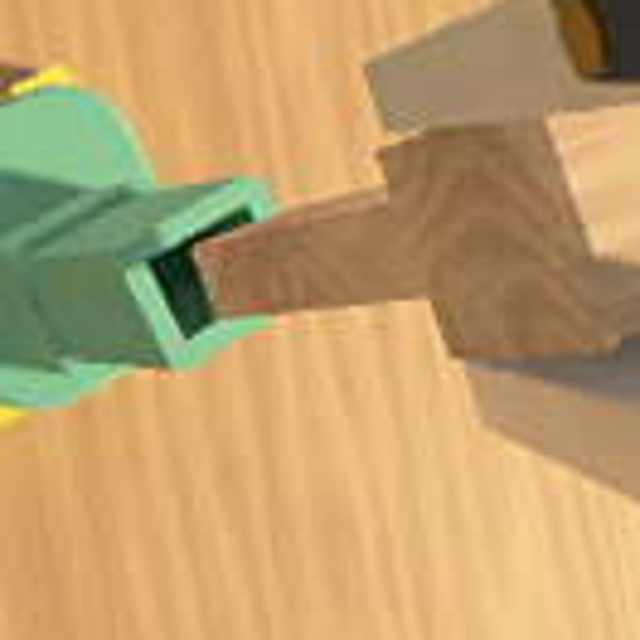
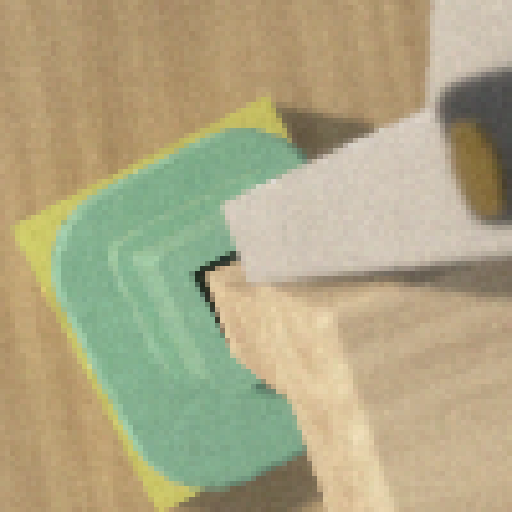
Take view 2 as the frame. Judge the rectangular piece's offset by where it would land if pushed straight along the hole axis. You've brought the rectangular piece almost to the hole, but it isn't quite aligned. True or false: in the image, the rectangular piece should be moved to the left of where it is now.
False

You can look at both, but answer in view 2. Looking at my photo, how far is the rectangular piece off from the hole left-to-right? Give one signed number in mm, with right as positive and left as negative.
-1 mm

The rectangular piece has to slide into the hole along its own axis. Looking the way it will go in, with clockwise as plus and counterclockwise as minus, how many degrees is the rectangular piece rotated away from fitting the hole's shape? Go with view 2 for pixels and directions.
+8°

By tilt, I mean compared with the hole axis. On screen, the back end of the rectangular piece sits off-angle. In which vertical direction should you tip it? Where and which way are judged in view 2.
Up

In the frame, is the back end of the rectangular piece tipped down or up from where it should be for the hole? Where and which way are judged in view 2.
down
